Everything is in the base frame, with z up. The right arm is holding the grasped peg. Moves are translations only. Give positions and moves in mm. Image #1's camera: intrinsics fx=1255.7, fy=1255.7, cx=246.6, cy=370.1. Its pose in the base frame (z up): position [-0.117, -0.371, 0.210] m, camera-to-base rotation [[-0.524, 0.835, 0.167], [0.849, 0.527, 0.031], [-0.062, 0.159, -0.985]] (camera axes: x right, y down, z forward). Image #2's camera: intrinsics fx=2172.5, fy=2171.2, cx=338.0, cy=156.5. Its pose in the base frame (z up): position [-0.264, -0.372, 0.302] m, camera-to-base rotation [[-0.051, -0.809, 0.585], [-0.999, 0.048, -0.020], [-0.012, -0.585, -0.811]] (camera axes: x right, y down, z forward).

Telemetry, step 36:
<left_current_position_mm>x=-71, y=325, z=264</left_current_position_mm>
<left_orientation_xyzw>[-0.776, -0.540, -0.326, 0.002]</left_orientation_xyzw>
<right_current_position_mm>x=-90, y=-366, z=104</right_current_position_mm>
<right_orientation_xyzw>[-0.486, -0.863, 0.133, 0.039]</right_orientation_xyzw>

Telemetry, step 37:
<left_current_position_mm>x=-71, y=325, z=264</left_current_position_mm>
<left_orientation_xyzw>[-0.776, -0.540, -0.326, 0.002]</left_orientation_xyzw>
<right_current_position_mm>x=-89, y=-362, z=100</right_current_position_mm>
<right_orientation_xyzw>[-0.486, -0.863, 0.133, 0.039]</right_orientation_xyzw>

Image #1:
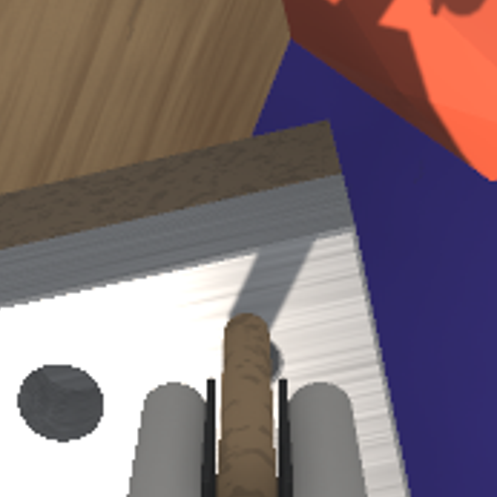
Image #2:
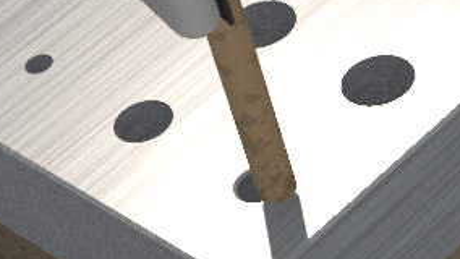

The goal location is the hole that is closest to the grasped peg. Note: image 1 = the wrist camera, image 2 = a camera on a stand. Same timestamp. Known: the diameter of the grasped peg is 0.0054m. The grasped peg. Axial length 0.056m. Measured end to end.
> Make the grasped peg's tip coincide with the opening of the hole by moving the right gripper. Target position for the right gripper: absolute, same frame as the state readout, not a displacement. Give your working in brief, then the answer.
Now at x=-89, y=-362, z=100
Move by x=3, y=3, z=-2
x: -89 + 3 = -86
y: -362 + 3 = -359
z: 100 - 2 = 98
=> x=-86, y=-359, z=98
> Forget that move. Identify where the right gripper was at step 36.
x=-90, y=-366, z=104
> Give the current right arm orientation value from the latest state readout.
[-0.486, -0.863, 0.133, 0.039]
